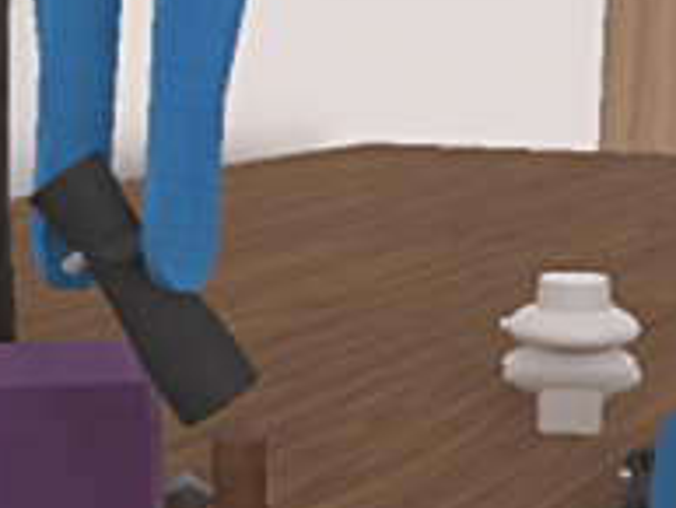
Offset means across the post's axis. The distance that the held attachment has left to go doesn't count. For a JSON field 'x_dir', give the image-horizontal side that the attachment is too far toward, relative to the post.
left

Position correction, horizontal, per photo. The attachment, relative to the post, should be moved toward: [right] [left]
Right

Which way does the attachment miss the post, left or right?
left

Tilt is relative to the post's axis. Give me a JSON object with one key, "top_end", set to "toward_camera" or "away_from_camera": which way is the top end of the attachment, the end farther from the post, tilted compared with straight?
{"top_end": "away_from_camera"}

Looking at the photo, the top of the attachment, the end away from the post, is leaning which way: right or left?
left
